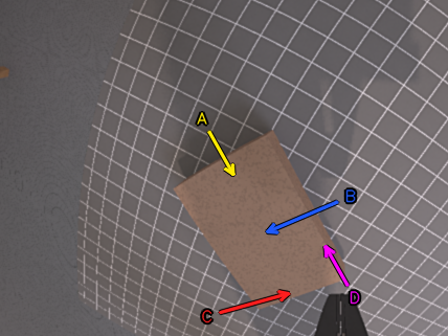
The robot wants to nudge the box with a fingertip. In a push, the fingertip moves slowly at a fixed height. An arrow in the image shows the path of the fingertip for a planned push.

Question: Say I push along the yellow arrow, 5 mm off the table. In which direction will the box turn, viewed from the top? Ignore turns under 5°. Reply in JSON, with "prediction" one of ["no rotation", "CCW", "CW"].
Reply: {"prediction": "no rotation"}

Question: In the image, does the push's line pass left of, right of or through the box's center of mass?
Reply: Through it

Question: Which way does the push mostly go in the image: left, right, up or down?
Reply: down

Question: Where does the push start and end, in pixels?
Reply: From [209, 132] to [233, 174]
